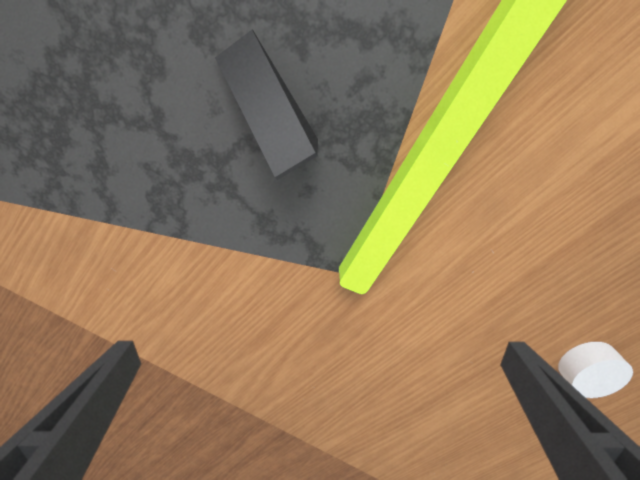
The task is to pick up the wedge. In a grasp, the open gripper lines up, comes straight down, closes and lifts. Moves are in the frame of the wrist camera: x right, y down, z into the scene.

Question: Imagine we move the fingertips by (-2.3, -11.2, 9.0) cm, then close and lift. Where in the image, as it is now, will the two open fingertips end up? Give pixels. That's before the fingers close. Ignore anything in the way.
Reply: (186, 75) and (362, 75)

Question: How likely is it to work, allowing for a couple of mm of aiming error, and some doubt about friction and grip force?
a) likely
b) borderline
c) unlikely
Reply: c

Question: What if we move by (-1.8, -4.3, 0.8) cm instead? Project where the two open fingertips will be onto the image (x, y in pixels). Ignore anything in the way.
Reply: (85, 184) and (420, 184)

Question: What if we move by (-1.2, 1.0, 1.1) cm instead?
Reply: (118, 373) and (440, 374)

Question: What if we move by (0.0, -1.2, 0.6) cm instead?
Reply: (149, 298) and (491, 299)
